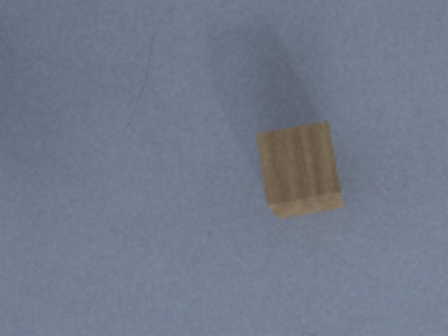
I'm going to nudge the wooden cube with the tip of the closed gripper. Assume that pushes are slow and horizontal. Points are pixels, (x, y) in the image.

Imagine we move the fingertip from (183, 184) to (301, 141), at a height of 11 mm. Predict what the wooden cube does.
It slides, and turns clockwise by about 30° (seen from above).
